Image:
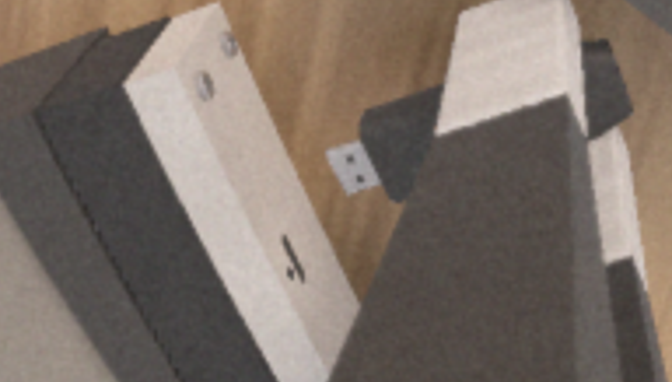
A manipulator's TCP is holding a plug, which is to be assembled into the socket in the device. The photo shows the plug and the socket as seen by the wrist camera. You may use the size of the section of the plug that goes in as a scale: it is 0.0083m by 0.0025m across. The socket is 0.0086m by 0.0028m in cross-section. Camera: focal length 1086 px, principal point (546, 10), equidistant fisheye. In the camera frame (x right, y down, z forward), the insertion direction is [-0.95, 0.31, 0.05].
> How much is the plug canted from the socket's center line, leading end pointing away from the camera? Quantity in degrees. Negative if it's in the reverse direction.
4

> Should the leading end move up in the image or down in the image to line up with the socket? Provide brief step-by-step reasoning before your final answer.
Leading end at (337, 171), socket at (293, 259)
Gap along the axis ≈ 10.9 mm
Pushed straight in, it lands at (273, 190)
Its miss has a component of 71.2 px up in the image
Scale that way ≈ 6.46 px/mm
Offset = 71.2 / 6.46 = 11.0 mm
Answer: down

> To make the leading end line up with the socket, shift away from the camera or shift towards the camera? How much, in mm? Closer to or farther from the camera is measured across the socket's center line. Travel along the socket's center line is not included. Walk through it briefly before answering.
Leading end at (337, 171), socket at (293, 259)
Gap along the axis ≈ 10.9 mm
Pushed straight in, it lands at (273, 190)
Its miss has a component of 0.8 px away from the camera
Scale that way ≈ 2.15 px/mm
Offset = 0.8 / 2.15 = 0.4 mm
Answer: towards, 0.4 mm
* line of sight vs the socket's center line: 70°
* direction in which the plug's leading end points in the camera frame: [-0.94, 0.33, 0.12]
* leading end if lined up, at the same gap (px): (357, 241)
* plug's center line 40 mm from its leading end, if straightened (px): (587, 94)
